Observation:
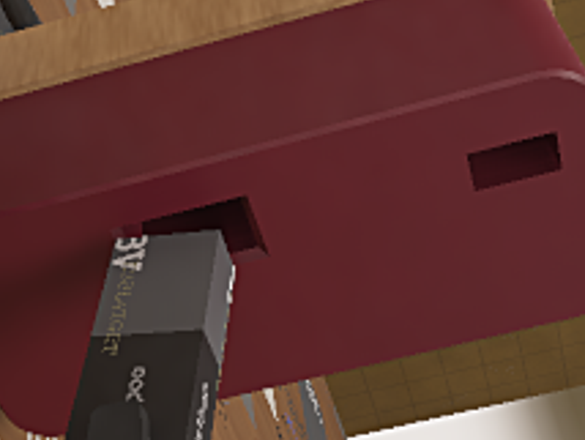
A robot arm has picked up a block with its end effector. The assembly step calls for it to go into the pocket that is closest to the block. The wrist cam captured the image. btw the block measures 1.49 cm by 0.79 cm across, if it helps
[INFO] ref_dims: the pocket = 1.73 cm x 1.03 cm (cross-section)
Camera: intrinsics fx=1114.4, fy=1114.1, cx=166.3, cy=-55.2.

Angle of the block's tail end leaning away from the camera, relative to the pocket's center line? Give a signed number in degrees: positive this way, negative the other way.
+1

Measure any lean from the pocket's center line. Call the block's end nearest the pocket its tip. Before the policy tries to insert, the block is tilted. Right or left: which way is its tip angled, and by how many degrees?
Right, 12 degrees
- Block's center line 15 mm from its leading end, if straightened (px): (181, 343)

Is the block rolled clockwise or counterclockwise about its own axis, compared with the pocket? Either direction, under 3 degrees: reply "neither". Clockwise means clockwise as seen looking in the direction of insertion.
neither

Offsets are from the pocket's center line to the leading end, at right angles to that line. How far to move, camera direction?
1.2 mm away from the camera.
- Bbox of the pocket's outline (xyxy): [120, 202, 259, 281]

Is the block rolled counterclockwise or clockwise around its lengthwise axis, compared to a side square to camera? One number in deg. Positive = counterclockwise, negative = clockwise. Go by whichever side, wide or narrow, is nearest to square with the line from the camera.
+25
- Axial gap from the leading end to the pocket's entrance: 2.8 mm
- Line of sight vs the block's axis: 50 degrees
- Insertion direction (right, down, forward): [-0.04, -0.52, 0.85]
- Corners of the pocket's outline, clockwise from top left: (120, 233), (240, 202), (259, 253), (143, 281)
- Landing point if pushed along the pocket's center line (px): (174, 238)
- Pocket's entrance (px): (190, 243)
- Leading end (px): (175, 253)
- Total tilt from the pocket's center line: 12 degrees
